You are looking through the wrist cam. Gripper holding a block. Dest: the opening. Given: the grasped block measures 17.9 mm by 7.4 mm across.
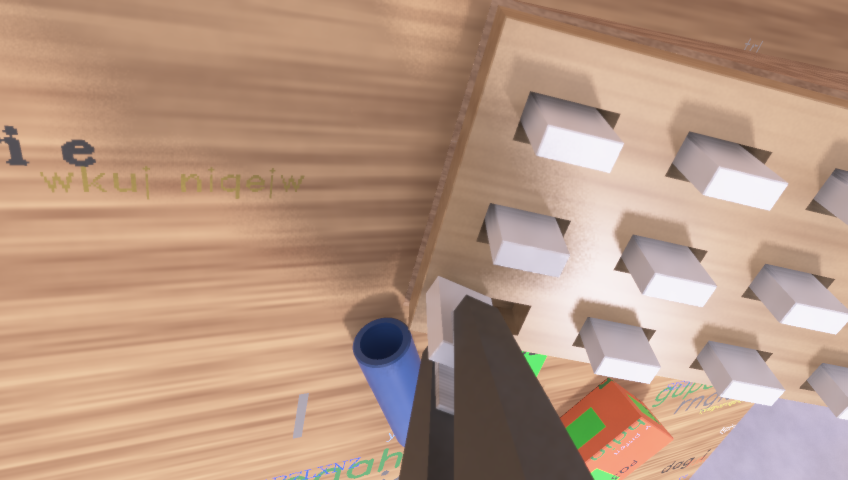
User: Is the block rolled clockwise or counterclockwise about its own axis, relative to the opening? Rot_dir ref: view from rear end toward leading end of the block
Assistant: Clockwise
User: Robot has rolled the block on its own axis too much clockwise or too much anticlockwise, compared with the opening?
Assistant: clockwise
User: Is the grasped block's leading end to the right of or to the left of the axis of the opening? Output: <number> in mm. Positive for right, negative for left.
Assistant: -8.3
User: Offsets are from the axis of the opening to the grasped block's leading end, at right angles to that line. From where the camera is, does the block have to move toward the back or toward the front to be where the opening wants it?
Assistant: back
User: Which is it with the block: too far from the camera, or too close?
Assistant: Too close to the camera, 9.9 mm.
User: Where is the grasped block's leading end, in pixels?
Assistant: (458, 295)
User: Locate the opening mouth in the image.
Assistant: (488, 314)
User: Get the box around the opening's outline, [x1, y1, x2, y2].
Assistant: [446, 291, 531, 335]
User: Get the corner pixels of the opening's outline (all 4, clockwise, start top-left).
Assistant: (458, 291), (531, 305), (517, 335), (446, 322)
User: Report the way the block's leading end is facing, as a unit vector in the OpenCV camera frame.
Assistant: [-0.02, -0.55, 0.83]
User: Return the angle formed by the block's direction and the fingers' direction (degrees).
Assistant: 1°
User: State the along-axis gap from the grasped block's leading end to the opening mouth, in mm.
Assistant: 1.3 mm
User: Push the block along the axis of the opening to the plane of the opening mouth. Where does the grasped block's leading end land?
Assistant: (458, 292)
